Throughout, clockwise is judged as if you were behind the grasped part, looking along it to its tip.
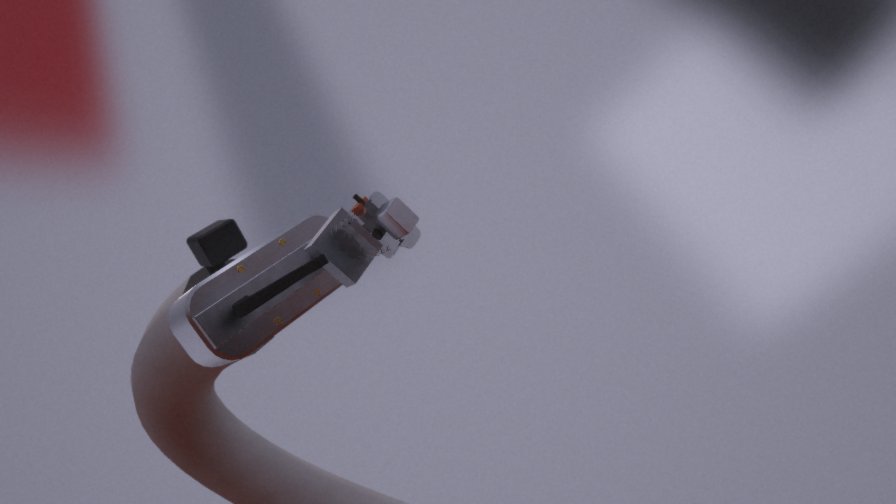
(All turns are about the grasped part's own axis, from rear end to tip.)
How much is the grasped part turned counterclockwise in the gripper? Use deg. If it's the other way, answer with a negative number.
-16
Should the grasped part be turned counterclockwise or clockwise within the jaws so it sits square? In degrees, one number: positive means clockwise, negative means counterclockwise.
-16
